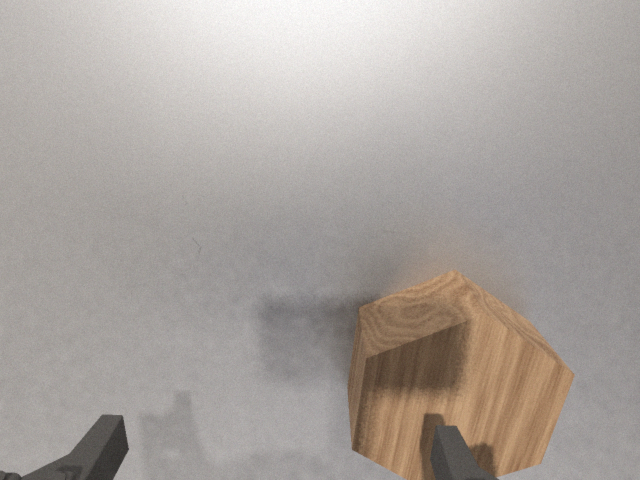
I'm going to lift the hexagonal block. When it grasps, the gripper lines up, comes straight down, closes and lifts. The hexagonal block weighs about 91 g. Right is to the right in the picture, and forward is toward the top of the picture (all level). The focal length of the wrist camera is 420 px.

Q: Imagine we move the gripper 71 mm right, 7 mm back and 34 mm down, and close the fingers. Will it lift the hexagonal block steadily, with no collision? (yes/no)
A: yes
